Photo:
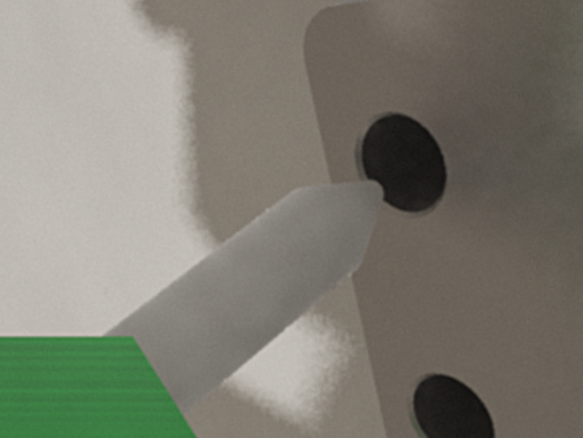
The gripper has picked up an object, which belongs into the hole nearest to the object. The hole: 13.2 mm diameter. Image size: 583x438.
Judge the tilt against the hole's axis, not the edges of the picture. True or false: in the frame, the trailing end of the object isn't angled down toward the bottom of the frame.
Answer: False

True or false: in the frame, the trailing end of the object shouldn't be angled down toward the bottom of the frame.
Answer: True

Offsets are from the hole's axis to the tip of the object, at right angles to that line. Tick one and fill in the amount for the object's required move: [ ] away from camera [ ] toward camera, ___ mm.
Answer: Toward camera, 1.4 mm

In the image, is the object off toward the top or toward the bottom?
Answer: Bottom

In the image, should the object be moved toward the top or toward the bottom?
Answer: Top

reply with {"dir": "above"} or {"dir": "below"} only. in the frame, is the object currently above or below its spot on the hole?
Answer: {"dir": "below"}
